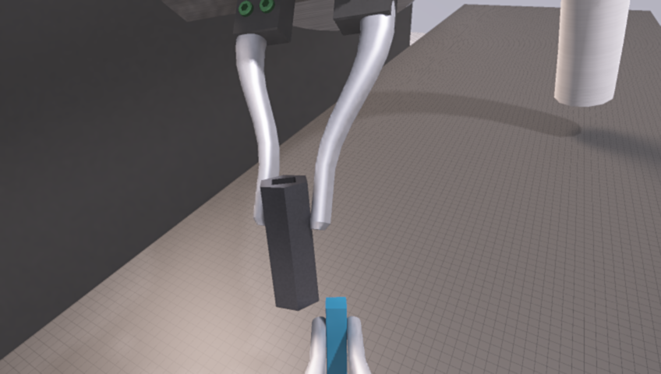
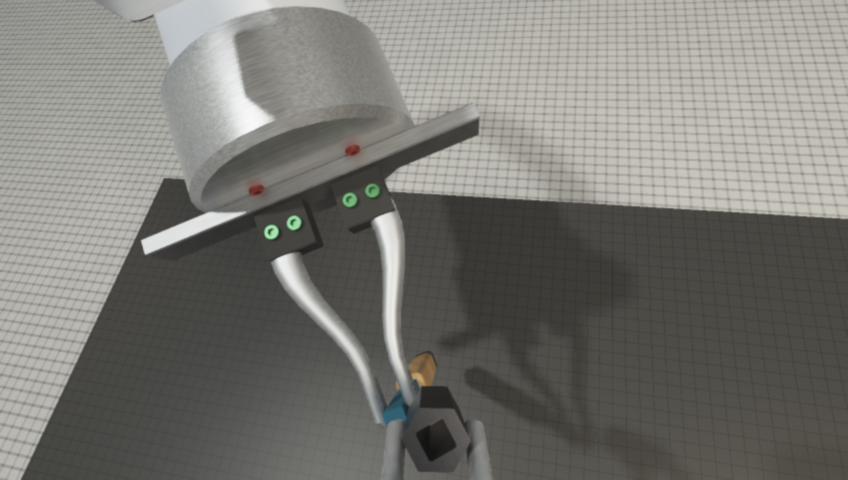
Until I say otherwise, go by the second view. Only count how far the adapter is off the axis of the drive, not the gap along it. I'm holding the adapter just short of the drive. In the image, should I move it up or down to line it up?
down
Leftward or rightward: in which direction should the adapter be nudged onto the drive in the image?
Leftward
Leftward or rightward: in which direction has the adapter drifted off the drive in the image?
Rightward
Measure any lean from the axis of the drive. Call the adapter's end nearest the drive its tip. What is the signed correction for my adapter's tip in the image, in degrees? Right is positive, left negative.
3°
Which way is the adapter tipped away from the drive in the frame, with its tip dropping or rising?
dropping
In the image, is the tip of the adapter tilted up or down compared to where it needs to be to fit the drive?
down
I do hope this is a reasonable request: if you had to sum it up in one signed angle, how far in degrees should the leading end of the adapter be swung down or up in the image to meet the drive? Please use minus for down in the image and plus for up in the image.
+2°
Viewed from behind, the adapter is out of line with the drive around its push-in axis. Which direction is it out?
Counterclockwise
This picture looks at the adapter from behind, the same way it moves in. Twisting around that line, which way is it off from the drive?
Counterclockwise.
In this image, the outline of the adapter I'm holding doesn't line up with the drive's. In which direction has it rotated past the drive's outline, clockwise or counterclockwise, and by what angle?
Counterclockwise, 7°.
